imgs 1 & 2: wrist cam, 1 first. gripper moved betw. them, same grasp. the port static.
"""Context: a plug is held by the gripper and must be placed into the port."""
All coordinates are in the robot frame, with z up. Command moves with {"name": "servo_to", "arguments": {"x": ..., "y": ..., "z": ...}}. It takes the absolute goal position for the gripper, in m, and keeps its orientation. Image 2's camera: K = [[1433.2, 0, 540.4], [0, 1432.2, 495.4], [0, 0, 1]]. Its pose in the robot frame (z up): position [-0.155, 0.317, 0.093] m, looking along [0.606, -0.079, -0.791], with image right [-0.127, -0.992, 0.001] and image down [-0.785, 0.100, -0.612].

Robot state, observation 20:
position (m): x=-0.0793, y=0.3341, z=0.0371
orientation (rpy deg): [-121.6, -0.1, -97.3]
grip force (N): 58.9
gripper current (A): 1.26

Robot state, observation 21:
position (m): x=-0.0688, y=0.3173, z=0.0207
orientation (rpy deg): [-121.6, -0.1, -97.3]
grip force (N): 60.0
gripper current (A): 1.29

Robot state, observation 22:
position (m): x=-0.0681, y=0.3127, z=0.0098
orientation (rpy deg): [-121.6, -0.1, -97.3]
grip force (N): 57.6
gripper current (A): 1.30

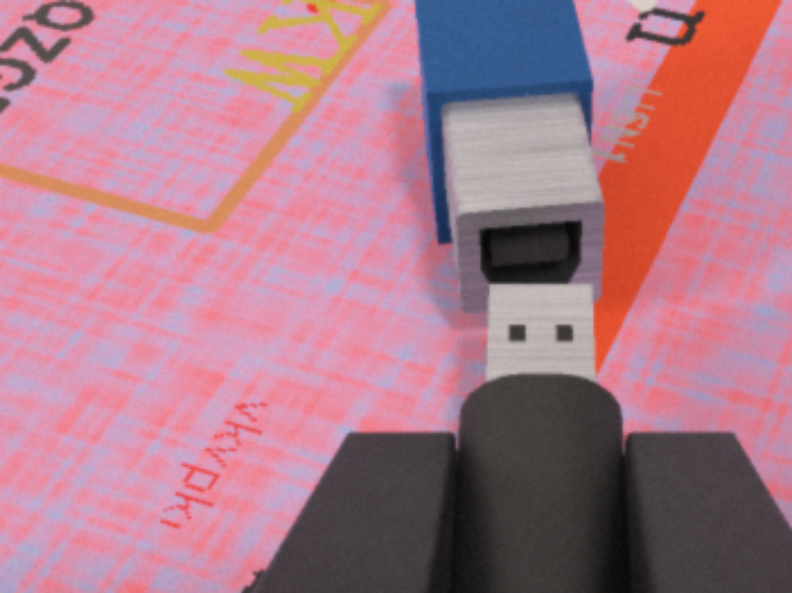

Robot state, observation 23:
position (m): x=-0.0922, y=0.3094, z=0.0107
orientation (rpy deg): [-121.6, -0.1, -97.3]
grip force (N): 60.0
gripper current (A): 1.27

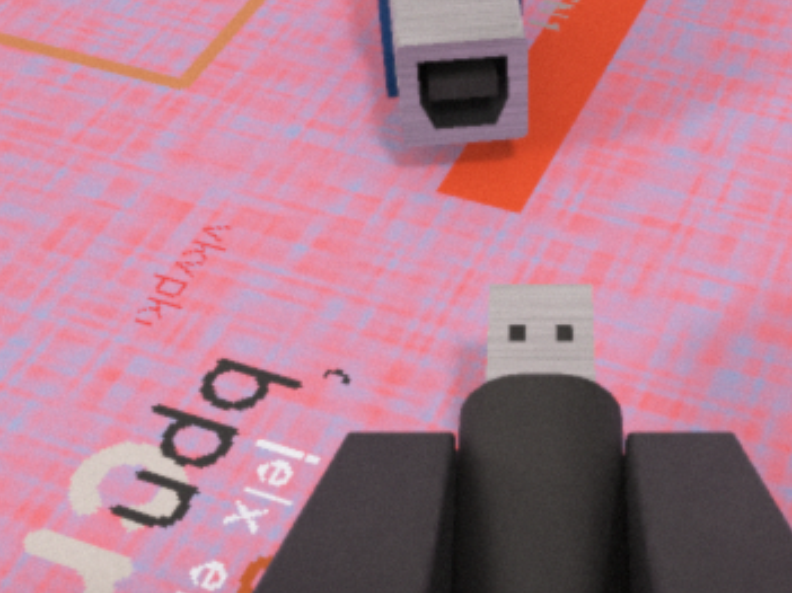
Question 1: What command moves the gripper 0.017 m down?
{"name": "servo_to", "arguments": {"x": -0.0922, "y": 0.3094, "z": -0.0063}}
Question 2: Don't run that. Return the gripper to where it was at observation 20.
{"name": "servo_to", "arguments": {"x": -0.0793, "y": 0.3341, "z": 0.0371}}
